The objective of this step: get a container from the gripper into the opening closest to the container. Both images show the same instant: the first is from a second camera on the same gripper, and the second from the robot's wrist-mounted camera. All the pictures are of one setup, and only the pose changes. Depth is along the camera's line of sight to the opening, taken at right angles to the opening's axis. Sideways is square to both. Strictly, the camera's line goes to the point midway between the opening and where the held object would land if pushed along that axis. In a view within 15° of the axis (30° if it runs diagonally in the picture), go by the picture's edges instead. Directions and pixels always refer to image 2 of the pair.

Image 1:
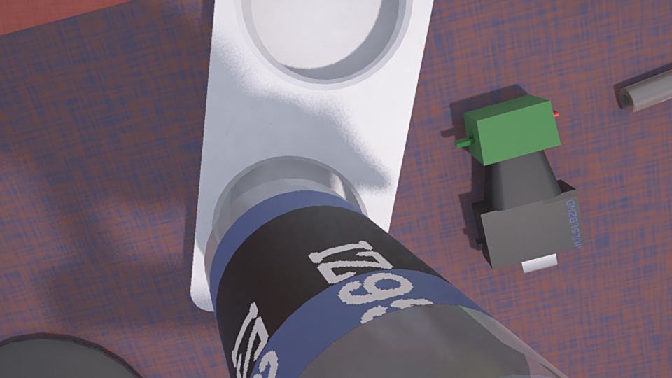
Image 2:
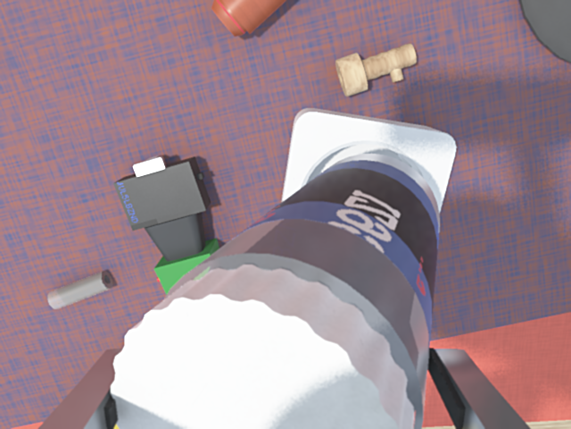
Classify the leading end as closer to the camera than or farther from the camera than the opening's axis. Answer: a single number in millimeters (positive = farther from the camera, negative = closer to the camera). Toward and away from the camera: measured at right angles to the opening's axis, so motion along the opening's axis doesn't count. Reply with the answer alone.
0

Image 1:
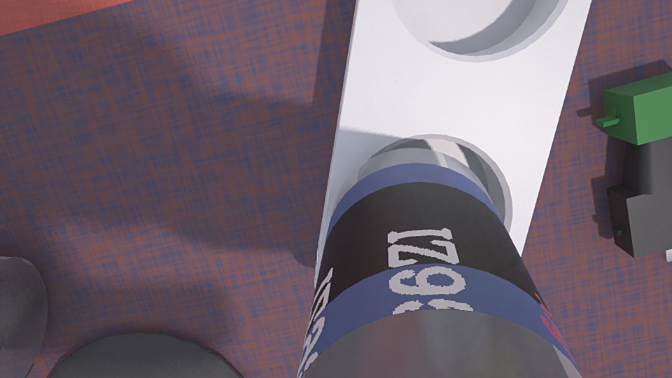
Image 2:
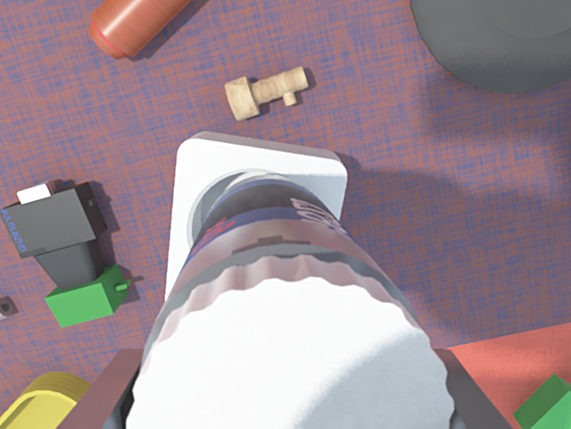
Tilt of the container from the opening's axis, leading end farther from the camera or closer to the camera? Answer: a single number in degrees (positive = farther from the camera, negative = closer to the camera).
+6
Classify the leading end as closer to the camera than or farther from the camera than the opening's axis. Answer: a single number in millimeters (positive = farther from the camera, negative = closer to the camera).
-1

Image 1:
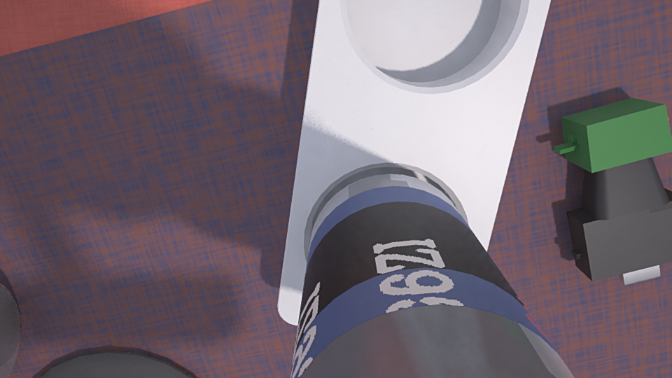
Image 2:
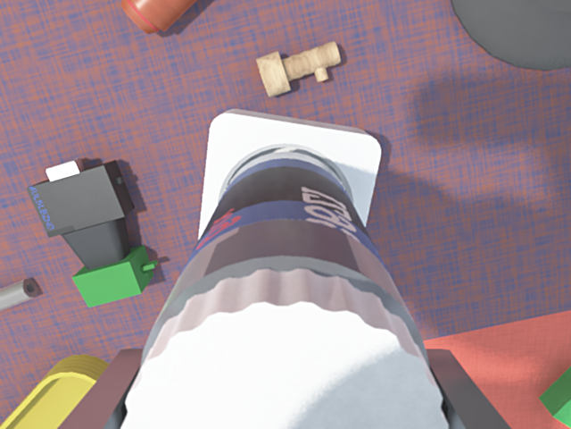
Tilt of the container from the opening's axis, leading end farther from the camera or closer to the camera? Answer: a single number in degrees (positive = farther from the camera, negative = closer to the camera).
0
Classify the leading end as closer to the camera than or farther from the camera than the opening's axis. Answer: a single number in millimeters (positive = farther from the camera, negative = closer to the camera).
0

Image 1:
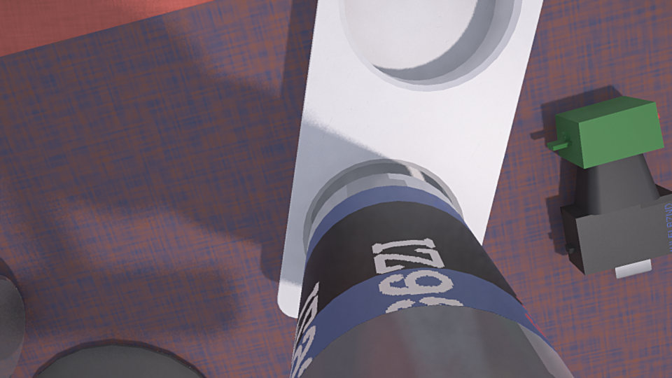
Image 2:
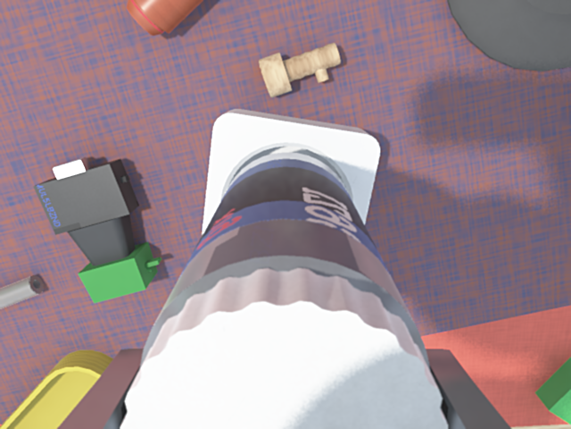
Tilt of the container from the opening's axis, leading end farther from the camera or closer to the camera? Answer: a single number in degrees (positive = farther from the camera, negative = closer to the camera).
0
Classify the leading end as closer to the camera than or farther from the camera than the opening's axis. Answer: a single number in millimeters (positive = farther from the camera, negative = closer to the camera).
0

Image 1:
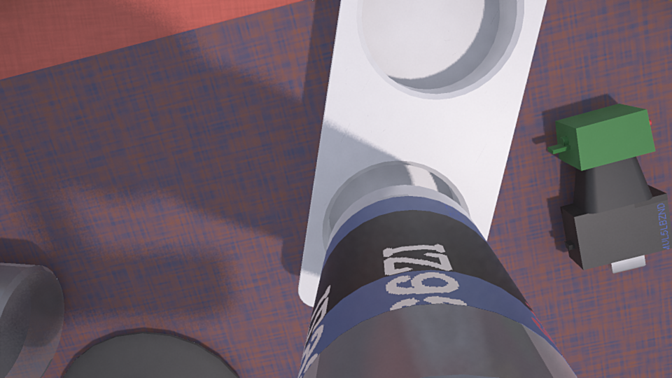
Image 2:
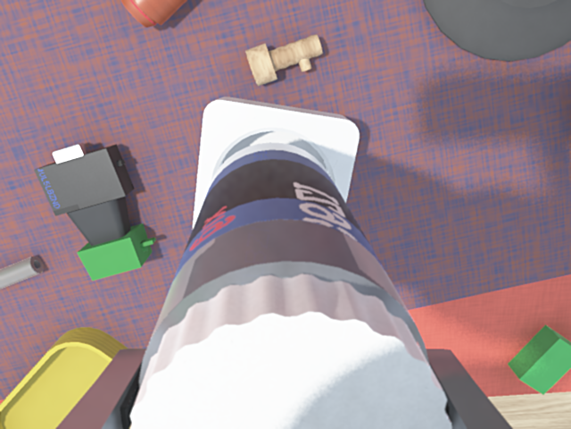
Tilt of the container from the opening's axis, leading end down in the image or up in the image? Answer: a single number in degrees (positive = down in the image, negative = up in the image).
-2
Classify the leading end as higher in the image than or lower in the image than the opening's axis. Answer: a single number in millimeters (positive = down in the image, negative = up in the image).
0
